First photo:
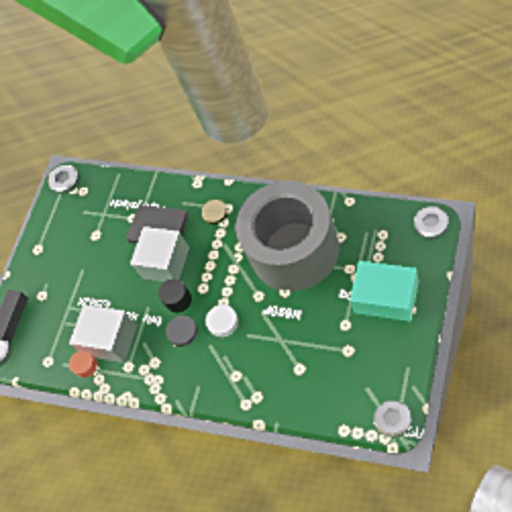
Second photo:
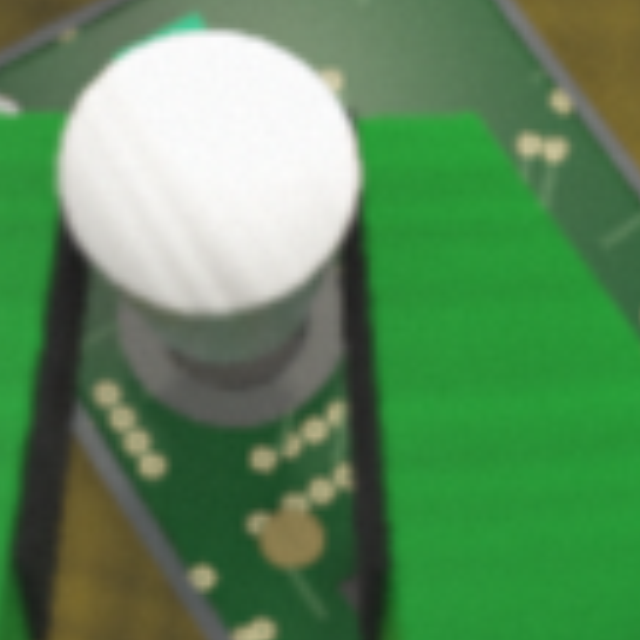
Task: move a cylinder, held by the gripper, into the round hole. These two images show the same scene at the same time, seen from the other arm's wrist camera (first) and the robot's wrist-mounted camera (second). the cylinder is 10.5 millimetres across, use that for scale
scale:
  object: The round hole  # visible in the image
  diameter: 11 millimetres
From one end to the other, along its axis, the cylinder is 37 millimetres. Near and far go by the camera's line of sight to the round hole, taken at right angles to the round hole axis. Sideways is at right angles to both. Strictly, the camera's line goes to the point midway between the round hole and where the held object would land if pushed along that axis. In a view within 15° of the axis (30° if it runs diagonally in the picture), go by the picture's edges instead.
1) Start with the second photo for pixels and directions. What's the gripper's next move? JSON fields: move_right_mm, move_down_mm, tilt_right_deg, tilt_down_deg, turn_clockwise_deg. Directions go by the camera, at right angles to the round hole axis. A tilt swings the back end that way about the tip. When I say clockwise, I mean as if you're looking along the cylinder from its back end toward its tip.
{"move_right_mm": 0.0, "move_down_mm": -0.2, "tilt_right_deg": 0, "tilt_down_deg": 0, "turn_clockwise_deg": 0}
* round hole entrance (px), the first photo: (282, 221)
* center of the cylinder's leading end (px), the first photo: (234, 114)
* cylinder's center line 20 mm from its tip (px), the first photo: (194, 23)
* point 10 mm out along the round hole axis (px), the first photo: (270, 193)
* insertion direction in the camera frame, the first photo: [0.14, 0.45, 0.88]
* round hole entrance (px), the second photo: (232, 317)
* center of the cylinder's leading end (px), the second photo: (224, 276)
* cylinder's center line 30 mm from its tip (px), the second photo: (212, 200)
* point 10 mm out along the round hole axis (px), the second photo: (230, 307)
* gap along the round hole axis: 33 mm
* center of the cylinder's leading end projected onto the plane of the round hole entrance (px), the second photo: (232, 319)
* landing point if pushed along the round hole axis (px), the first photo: (281, 221)
